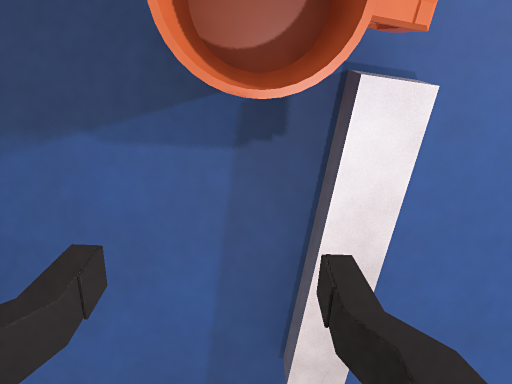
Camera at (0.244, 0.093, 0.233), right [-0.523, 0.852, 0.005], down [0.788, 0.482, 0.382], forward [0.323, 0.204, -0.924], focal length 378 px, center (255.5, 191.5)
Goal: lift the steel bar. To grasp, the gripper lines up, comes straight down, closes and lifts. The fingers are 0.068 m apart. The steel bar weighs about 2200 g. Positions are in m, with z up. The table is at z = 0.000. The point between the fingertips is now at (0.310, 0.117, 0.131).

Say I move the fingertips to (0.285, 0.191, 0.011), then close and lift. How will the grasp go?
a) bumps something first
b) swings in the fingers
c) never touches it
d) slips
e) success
b

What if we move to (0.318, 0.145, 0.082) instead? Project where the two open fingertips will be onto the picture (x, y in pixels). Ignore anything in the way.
(194, 245) and (341, 251)

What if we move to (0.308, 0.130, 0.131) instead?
(143, 278) and (353, 285)

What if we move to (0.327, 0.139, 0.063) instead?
(180, 234) and (312, 239)

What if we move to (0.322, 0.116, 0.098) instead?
(120, 240) and (286, 246)
